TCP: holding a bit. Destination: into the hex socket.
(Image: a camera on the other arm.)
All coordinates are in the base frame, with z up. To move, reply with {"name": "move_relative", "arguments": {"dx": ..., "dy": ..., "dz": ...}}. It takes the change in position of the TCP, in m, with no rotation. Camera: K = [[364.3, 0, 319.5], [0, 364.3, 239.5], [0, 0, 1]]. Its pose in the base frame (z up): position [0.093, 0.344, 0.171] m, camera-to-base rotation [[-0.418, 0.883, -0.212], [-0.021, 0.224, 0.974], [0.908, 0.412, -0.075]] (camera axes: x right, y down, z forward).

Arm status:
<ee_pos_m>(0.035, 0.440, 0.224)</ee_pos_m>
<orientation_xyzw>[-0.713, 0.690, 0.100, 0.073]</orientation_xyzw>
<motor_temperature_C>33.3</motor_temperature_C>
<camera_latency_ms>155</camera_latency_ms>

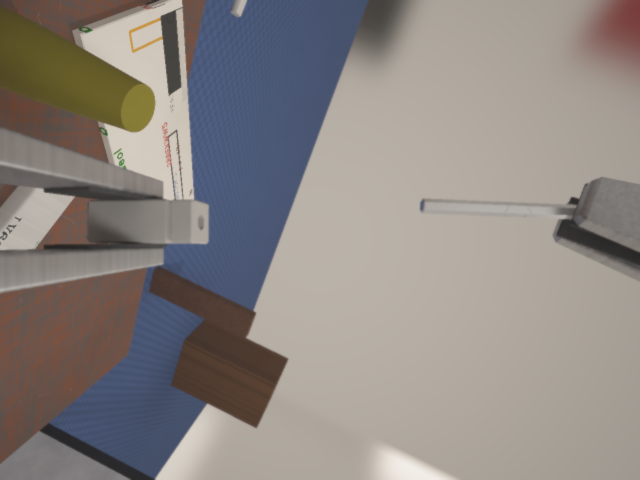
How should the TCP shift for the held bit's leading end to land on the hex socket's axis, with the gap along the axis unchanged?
{"name": "move_relative", "arguments": {"dx": 0.004, "dy": 0.000, "dz": 0.002}}
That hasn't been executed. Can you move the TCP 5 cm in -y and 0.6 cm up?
{"name": "move_relative", "arguments": {"dx": 0.000, "dy": -0.050, "dz": 0.006}}
